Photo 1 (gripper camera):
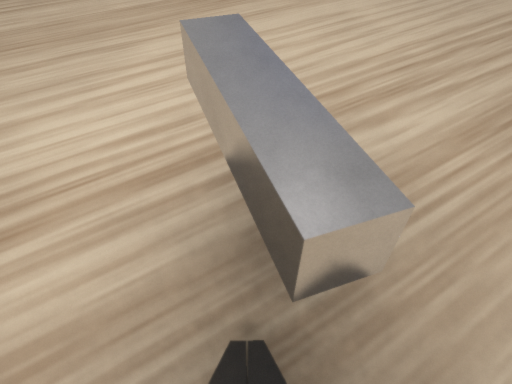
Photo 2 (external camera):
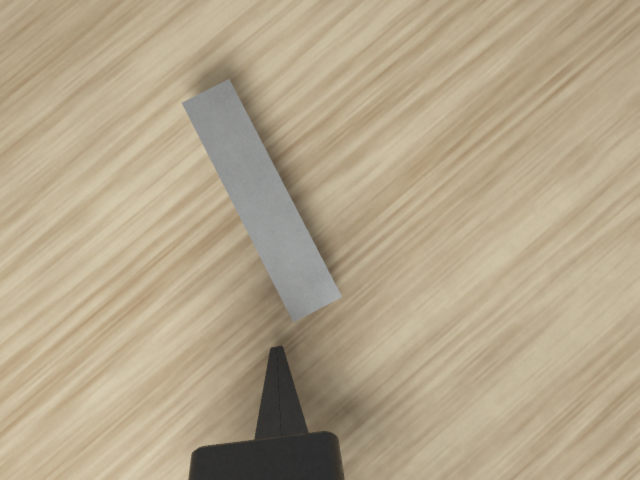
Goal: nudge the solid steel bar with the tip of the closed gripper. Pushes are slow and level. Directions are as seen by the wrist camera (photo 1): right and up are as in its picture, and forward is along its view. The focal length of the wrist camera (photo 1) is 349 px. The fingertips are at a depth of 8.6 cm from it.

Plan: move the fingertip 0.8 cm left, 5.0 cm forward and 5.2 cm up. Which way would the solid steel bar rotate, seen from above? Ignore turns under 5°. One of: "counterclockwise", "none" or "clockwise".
none
